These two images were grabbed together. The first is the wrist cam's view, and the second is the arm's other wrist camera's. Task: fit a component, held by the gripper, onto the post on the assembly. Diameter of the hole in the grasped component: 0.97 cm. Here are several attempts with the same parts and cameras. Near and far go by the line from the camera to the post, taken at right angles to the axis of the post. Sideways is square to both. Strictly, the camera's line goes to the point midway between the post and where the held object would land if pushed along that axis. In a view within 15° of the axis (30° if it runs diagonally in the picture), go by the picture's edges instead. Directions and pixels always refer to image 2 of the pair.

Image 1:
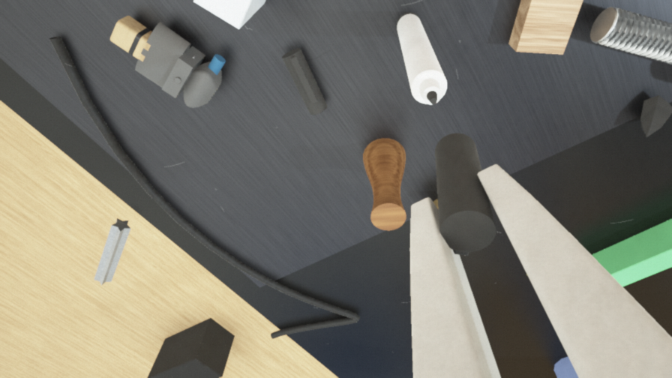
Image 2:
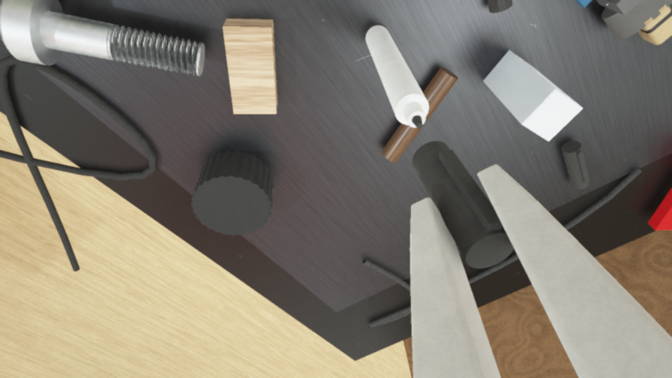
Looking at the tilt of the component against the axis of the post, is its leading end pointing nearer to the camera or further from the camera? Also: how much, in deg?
nearer, 4.7°

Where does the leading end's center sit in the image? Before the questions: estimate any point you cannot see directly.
(430, 157)

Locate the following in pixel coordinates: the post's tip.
(419, 126)

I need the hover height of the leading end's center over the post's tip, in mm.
29 mm

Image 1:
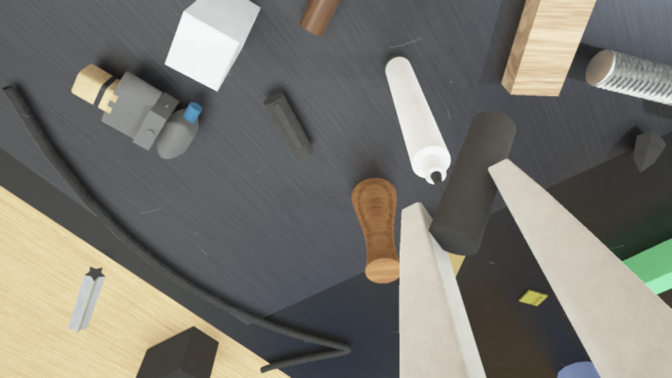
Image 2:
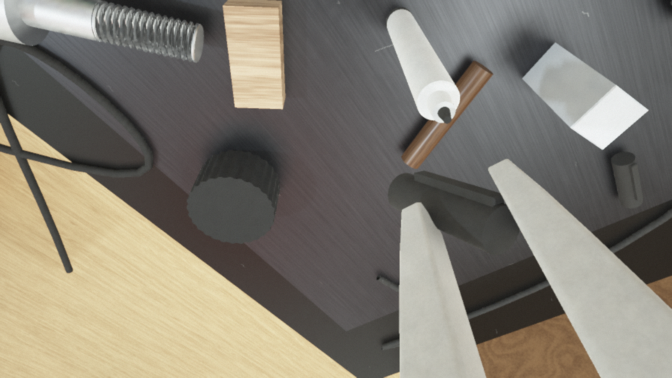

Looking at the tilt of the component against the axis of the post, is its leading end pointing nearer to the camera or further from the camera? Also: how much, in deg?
further, 10.1°

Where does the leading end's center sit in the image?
(403, 191)

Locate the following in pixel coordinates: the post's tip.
(447, 120)

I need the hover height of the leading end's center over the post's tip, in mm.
4 mm

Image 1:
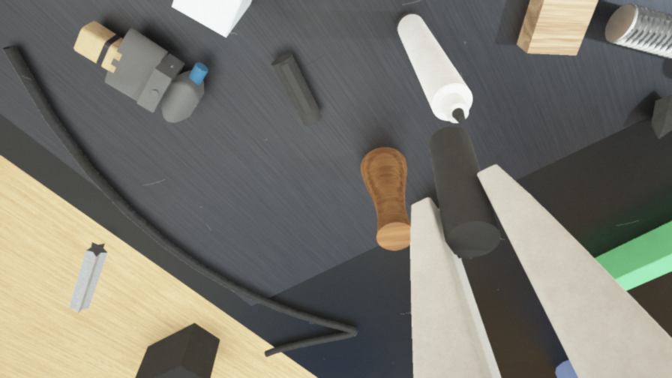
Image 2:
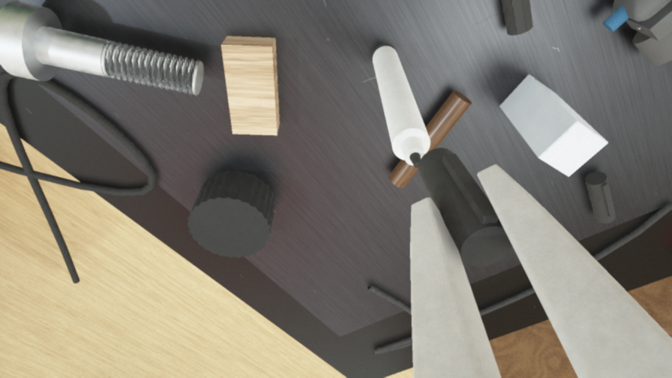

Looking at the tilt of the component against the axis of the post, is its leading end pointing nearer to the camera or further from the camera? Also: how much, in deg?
further, 2.2°

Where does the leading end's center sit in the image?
(436, 164)

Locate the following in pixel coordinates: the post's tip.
(417, 165)

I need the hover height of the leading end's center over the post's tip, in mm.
7 mm

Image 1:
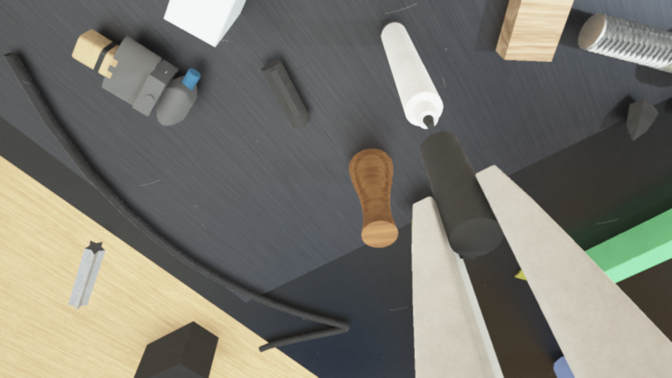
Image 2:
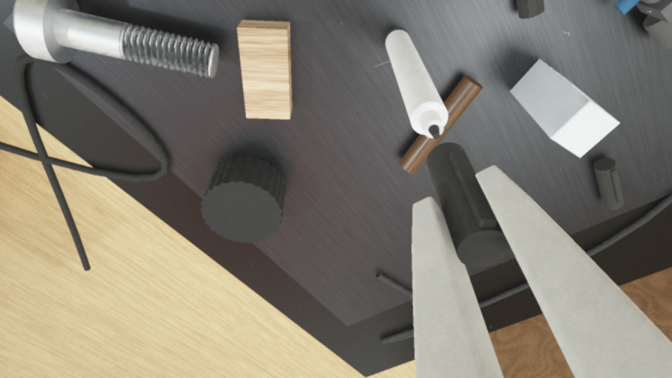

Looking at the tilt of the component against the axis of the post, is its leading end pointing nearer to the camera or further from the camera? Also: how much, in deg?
0.0°

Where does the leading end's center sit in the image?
(445, 158)

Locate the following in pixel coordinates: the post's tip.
(436, 136)

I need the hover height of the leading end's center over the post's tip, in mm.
15 mm

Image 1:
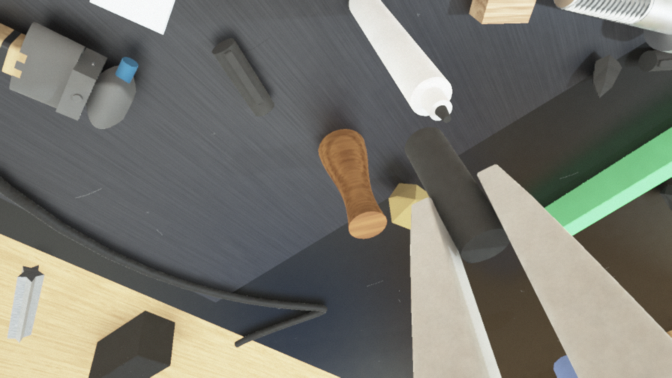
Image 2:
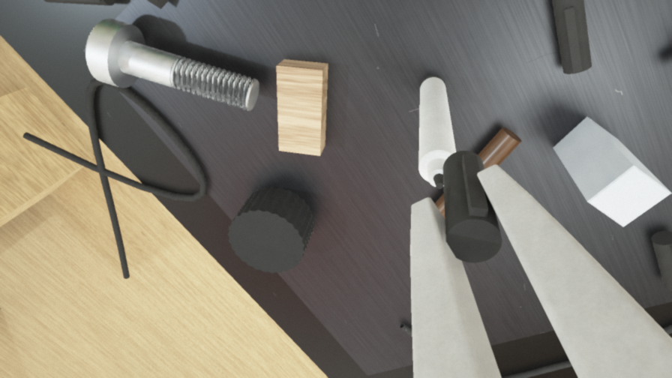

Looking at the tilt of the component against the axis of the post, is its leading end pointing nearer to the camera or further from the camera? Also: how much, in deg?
further, 2.6°

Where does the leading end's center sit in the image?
(462, 168)

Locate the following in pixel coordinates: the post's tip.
(439, 185)

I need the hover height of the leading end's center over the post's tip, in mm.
0 mm

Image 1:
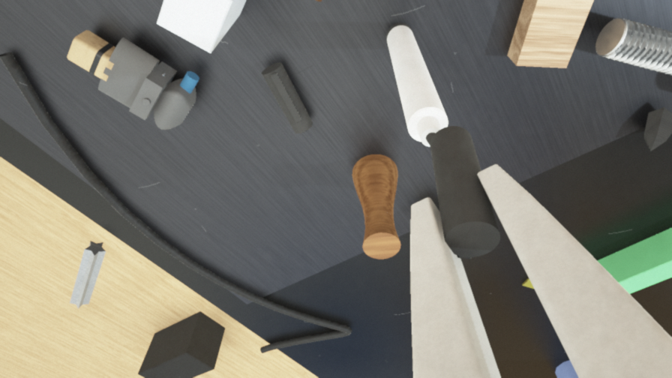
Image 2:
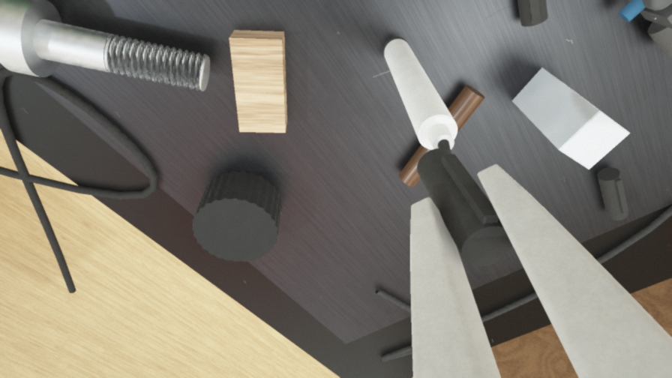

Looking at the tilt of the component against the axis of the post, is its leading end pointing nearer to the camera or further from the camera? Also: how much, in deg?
further, 0.8°

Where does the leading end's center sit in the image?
(435, 165)

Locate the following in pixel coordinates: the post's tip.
(447, 152)

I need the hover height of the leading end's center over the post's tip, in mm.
3 mm
